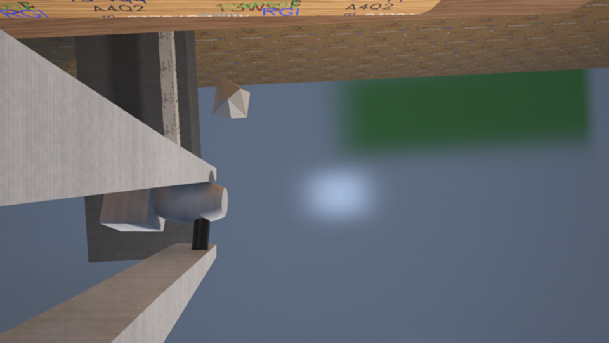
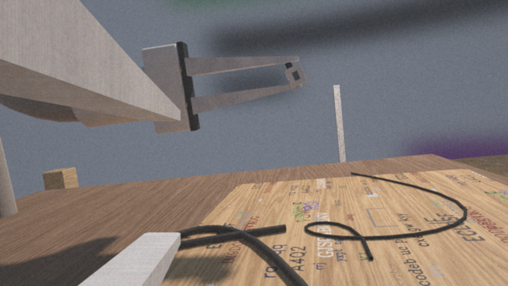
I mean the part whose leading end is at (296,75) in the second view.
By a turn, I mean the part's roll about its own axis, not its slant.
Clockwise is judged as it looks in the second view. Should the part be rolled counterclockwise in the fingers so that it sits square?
No
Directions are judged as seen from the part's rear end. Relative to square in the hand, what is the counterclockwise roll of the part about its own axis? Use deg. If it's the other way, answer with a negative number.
-17.7
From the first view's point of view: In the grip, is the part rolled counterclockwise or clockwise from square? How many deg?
Clockwise, 17.7°
